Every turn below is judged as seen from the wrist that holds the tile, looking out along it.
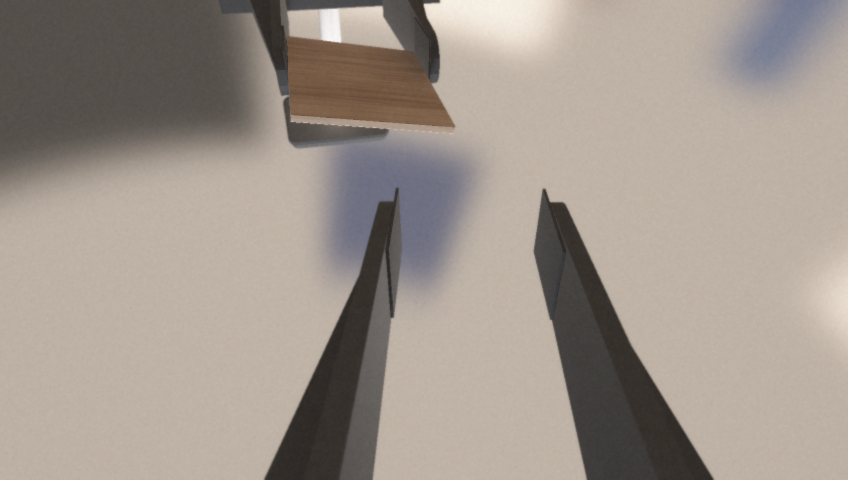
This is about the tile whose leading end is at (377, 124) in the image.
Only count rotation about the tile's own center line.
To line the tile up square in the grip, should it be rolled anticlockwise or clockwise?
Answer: Clockwise
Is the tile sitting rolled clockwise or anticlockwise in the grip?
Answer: Anticlockwise
